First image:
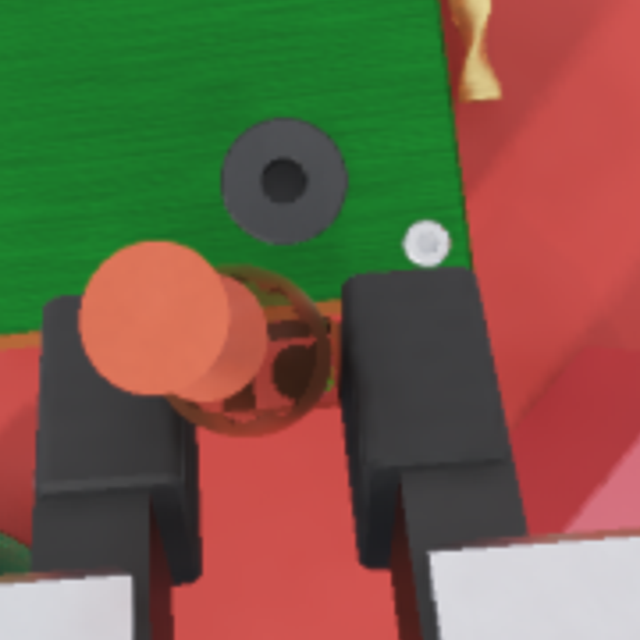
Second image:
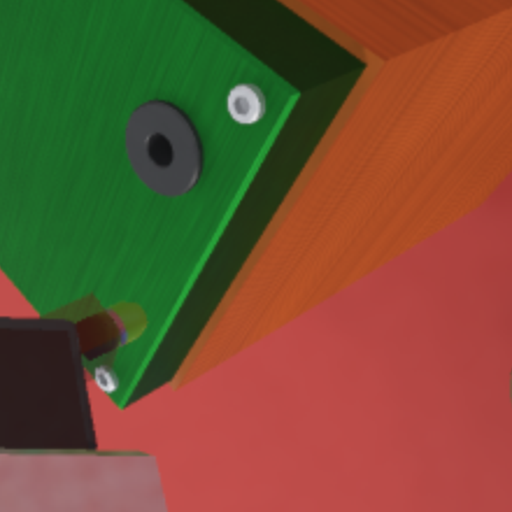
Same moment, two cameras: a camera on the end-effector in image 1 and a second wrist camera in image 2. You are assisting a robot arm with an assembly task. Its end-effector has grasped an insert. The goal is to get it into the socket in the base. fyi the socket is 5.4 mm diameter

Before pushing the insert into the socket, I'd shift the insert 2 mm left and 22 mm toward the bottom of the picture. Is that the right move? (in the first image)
Not yet. That move goes the wrong way. Tilt the insert's back end 9 degrees right and 5 degrees toward the bottom of the picture, pivoting on its tip. Move the insert 2 mm left and 22 mm toward the top of the picture. Then slide it straight in.
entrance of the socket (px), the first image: (284,180)
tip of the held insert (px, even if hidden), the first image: (309,376)
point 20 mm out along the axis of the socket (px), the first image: (287,159)
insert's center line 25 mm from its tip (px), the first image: (273,363)
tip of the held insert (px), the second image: (139,314)
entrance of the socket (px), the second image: (158,150)
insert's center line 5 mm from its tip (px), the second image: (107,330)
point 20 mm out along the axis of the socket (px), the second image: (60,191)
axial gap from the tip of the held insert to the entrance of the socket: 25 mm
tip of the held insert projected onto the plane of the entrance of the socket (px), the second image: (263,248)
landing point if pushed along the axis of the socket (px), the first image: (302,367)
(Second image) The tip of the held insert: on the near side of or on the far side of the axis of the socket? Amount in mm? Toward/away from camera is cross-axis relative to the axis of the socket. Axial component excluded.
10 mm to the near side
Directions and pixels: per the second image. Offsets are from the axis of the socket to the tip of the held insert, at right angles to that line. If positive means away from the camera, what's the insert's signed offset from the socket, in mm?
-10 mm
